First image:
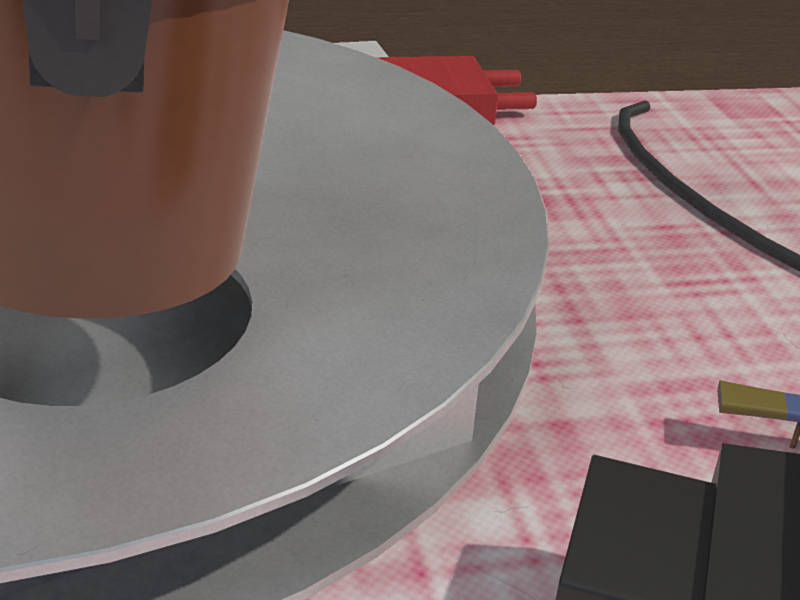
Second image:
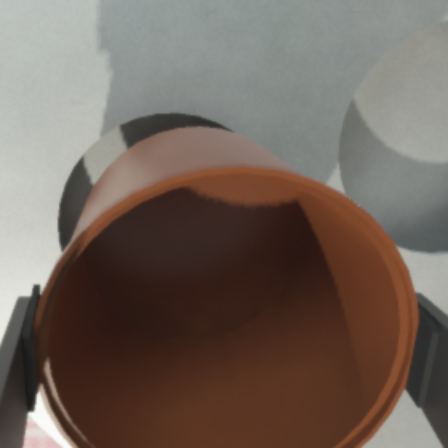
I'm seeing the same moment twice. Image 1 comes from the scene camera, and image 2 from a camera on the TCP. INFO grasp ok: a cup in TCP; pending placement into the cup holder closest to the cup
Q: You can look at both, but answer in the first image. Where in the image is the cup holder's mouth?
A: (94, 308)

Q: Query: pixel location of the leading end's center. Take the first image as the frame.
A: (89, 236)

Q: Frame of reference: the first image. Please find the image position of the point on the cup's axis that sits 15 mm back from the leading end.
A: (89, 160)

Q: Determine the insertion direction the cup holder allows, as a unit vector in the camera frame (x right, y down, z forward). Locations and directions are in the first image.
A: [-0.06, 0.84, 0.54]

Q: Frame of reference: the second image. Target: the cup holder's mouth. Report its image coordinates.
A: (168, 228)

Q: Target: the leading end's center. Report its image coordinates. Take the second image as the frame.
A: (192, 241)

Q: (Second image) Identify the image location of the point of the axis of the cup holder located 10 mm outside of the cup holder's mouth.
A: (171, 238)

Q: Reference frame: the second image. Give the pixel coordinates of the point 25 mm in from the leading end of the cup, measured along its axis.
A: (204, 283)

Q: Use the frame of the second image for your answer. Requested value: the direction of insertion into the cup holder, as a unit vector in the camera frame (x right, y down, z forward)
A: [0.00, -0.36, 0.93]

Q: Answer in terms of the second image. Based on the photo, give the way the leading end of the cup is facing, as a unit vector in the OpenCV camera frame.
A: [-0.02, -0.45, 0.89]

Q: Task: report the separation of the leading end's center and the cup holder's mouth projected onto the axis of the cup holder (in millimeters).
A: 12.0

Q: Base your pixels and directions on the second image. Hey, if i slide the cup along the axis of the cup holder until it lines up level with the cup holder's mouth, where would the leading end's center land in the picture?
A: (188, 228)

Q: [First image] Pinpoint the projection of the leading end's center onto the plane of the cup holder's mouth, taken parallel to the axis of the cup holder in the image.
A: (95, 293)

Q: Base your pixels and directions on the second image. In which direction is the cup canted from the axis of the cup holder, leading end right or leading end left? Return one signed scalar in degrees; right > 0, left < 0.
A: -1

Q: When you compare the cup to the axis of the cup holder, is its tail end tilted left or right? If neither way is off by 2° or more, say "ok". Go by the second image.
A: ok

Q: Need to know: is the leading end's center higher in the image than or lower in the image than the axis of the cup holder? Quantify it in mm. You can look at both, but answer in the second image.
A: 0.2 mm lower

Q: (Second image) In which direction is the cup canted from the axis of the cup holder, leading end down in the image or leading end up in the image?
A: Up

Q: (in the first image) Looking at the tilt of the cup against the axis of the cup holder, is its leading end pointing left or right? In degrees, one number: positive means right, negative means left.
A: -6
